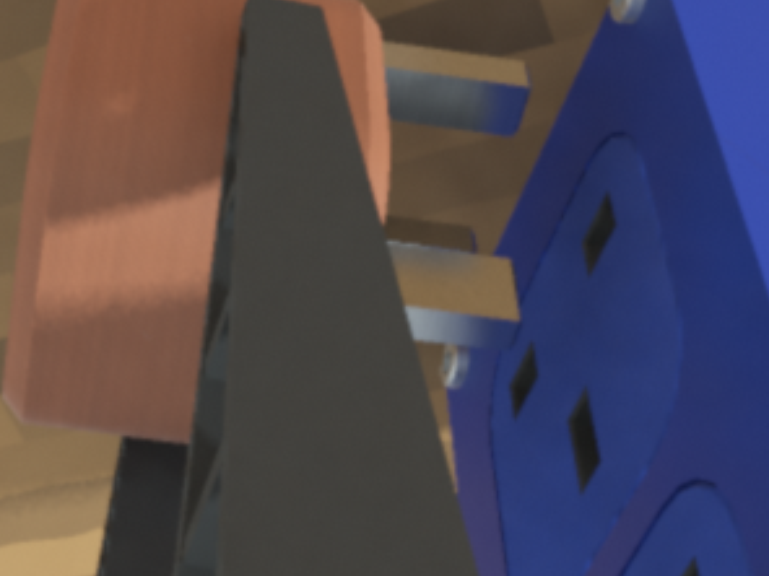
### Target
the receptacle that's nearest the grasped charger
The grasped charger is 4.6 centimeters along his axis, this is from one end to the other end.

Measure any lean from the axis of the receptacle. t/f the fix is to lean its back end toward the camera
true

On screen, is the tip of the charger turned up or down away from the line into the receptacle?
up

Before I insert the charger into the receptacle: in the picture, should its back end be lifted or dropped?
Lifted

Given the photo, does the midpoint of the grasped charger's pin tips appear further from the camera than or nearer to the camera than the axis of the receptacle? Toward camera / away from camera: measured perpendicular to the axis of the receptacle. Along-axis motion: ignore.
Nearer

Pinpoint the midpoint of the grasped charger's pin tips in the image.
[505, 249]

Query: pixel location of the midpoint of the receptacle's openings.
[572, 379]

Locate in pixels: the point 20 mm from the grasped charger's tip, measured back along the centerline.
[301, 222]

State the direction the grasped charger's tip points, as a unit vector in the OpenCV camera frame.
[0.99, 0.14, 0.07]

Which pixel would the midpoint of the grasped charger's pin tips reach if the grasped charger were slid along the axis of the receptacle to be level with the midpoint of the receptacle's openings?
[603, 268]
